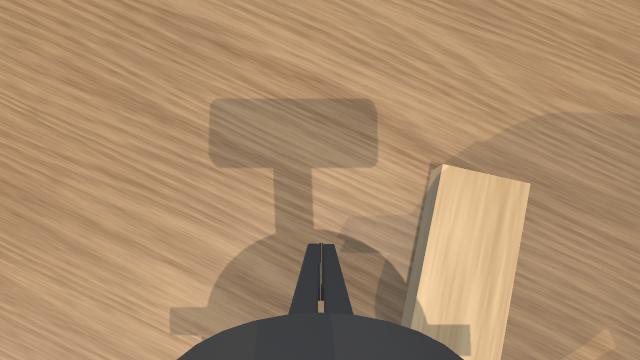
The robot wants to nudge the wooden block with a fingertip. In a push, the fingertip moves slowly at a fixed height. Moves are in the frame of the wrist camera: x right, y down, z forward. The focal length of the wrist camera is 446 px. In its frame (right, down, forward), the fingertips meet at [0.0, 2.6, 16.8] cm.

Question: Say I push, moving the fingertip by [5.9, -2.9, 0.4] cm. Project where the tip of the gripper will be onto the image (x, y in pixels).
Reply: [474, 171]

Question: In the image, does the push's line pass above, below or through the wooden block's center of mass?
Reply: Above it

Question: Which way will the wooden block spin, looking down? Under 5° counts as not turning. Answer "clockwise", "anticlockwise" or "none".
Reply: clockwise

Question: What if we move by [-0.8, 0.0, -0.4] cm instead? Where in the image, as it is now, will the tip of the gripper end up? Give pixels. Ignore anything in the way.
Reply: [300, 250]
